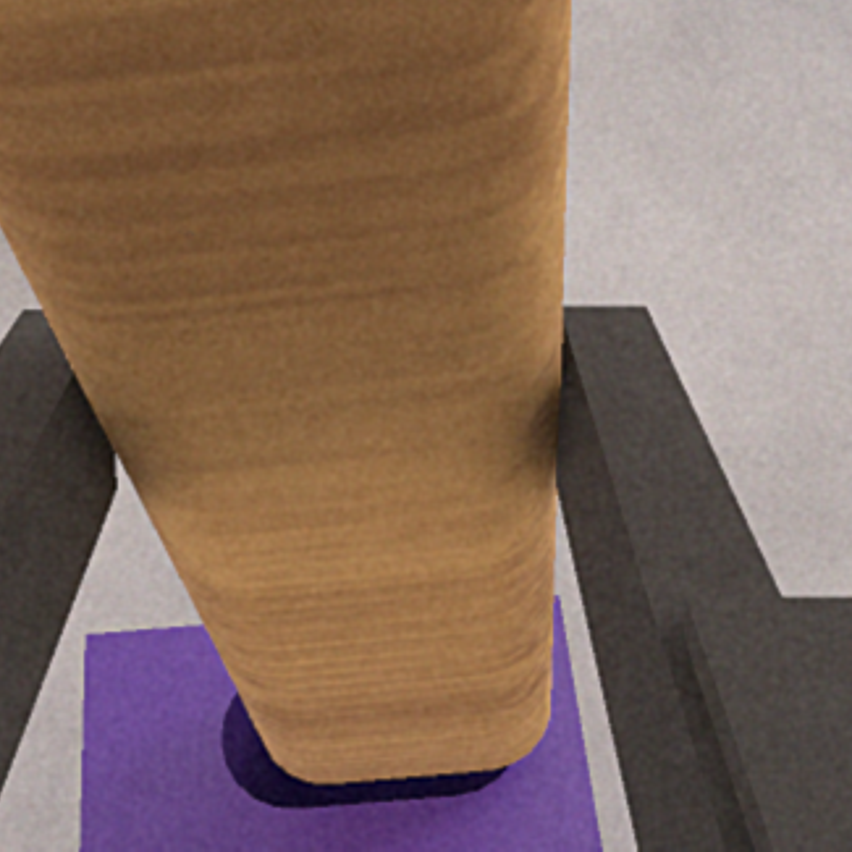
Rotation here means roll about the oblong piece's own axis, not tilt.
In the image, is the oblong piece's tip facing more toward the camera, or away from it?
away

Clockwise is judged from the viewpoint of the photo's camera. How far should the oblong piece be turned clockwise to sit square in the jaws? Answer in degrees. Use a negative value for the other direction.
4

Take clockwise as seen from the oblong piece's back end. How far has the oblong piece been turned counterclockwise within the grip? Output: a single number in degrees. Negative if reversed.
4

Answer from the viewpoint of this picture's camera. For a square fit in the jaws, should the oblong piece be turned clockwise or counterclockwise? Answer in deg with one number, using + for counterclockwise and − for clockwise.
-4

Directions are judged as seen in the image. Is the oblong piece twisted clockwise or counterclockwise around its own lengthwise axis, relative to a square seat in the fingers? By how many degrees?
counterclockwise, 4 deg
